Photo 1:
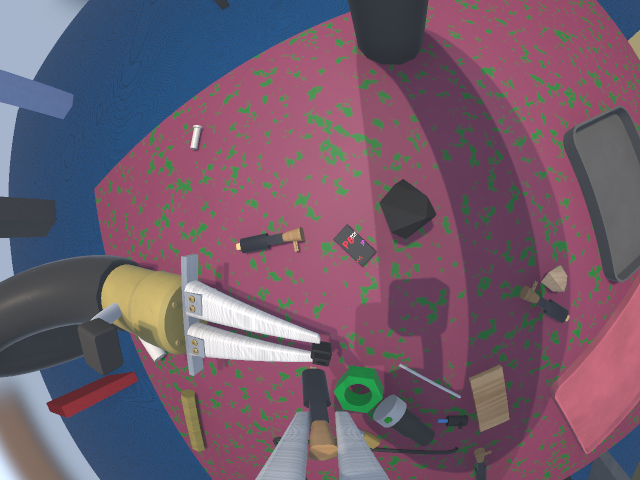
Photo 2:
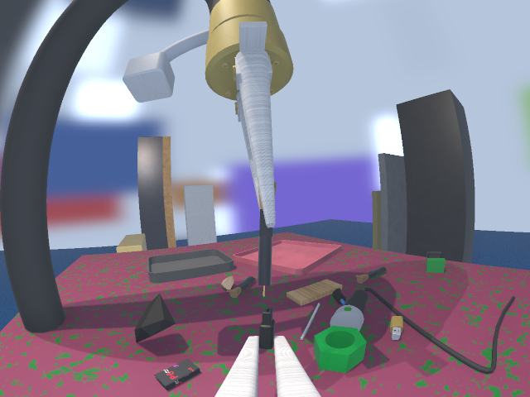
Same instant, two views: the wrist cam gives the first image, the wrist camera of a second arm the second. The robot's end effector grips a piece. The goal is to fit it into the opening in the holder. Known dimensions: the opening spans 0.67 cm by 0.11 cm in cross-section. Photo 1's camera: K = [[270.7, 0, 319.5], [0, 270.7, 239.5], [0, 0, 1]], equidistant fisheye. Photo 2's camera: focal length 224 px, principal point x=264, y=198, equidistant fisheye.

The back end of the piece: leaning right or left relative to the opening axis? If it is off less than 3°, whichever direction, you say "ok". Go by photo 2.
ok
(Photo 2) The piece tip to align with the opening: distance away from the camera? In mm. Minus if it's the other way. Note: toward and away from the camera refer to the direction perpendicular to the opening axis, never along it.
5
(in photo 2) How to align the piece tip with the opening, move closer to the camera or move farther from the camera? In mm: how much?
5 mm farther
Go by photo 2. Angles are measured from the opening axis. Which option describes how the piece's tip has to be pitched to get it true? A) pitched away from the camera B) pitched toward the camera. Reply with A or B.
A
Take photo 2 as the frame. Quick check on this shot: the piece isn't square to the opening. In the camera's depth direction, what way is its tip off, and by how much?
Toward the camera, 5.3°
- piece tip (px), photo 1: x=313, y=367
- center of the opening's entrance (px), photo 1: x=321, y=362
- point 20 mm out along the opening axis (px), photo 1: x=320, y=380
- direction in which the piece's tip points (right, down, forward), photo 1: [-0.08, -0.14, 0.99]
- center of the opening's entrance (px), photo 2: x=267, y=310
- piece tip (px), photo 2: x=263, y=296
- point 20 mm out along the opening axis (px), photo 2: x=268, y=278
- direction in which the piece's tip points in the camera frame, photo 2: [-0.03, 0.95, -0.31]
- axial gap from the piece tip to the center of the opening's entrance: 10 mm
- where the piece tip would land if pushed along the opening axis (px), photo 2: x=263, y=312
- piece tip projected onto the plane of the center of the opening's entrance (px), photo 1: x=313, y=358
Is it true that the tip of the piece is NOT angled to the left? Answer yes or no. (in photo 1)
no
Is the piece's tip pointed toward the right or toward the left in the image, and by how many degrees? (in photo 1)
Toward the left, 5.3°
